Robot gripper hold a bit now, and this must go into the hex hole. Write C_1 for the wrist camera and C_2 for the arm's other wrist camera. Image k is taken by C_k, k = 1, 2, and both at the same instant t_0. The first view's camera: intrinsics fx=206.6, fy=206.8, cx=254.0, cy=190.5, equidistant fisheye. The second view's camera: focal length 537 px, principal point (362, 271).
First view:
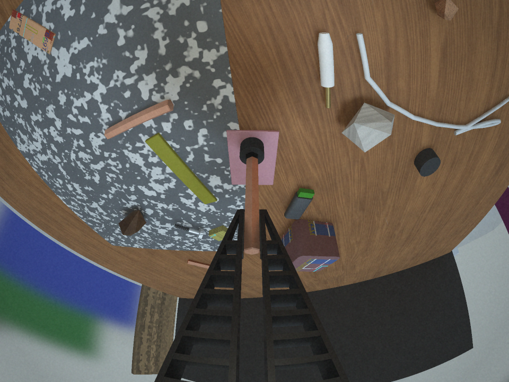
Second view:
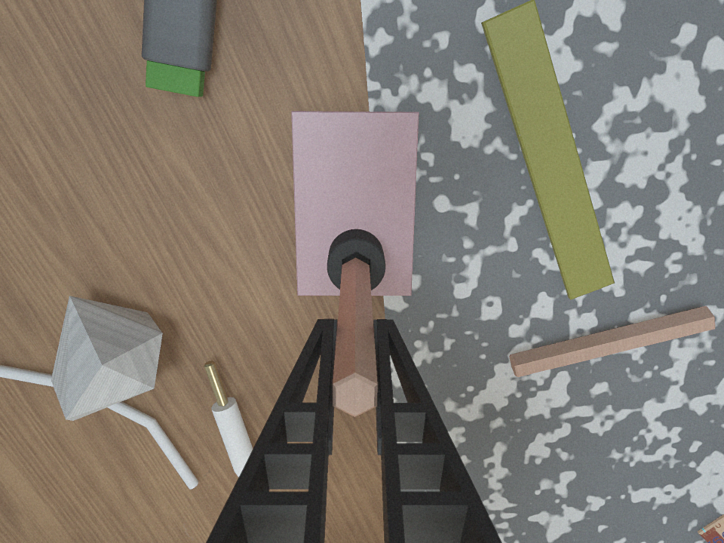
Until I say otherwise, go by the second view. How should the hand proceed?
It's lined up and straight, so push it straight in.
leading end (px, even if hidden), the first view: (252, 160)
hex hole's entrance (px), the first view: (251, 157)
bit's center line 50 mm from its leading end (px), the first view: (251, 218)
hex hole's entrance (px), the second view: (356, 267)
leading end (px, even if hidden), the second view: (355, 271)
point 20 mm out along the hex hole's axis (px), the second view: (356, 289)
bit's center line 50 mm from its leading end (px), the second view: (355, 344)
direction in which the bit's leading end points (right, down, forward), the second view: [-0.01, -0.33, 0.94]
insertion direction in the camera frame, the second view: [-0.01, -0.33, 0.95]
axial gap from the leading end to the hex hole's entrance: 4 mm
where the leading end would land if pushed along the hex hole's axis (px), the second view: (355, 267)
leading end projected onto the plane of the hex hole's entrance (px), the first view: (252, 157)
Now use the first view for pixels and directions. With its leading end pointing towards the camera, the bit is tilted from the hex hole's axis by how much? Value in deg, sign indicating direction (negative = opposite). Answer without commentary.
-0.3
